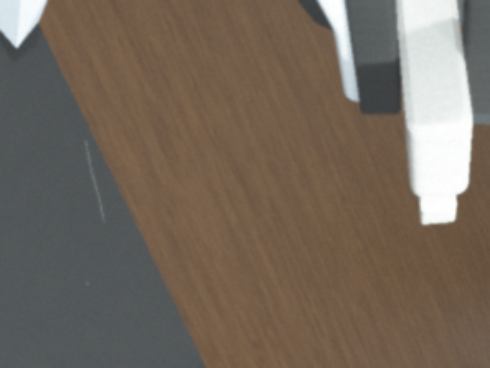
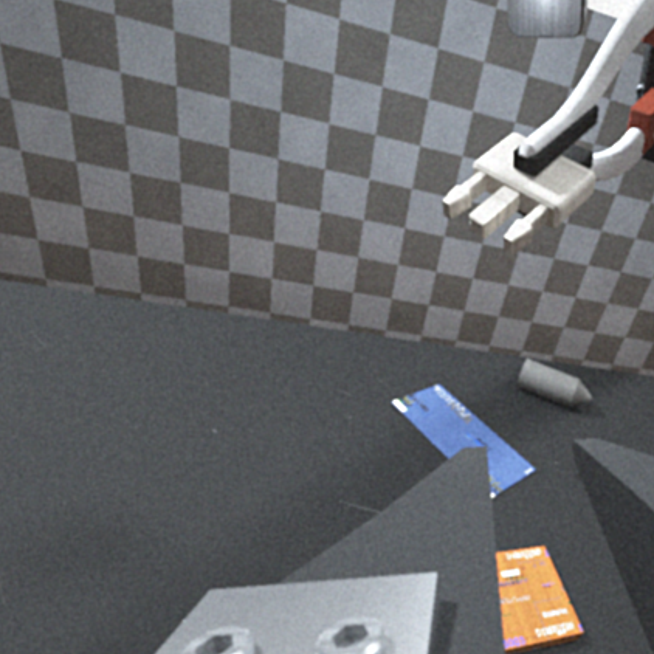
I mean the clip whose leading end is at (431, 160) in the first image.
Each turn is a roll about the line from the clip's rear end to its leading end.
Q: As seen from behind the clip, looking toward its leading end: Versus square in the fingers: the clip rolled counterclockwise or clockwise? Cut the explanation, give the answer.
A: Counterclockwise
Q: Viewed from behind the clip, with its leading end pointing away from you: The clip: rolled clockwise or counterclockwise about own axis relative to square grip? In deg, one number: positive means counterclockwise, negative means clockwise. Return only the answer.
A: 5
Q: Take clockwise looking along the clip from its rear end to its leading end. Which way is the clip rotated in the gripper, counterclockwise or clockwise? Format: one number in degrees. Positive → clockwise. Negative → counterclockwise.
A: -5
